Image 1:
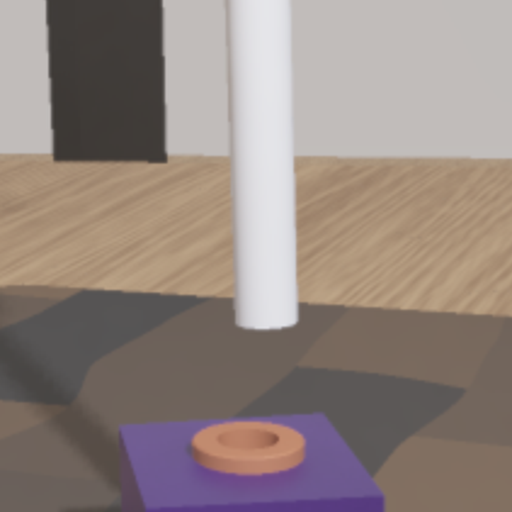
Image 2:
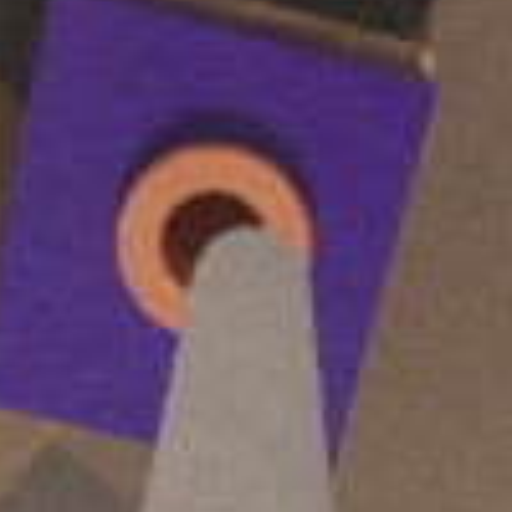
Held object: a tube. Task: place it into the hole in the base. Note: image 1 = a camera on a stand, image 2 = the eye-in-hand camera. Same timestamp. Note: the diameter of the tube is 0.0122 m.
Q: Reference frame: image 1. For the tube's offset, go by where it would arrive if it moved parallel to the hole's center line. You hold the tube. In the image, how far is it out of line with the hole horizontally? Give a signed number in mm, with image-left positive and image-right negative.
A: -3.8 mm
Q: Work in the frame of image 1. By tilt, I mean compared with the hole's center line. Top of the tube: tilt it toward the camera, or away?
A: Toward
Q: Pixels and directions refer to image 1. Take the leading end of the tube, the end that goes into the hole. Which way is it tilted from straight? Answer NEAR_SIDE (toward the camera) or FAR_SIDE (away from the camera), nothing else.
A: NEAR_SIDE
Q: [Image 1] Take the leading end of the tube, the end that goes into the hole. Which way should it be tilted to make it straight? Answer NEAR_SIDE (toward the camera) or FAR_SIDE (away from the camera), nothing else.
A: FAR_SIDE
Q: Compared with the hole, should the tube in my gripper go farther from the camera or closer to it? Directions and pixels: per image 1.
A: It should go closer to the camera.
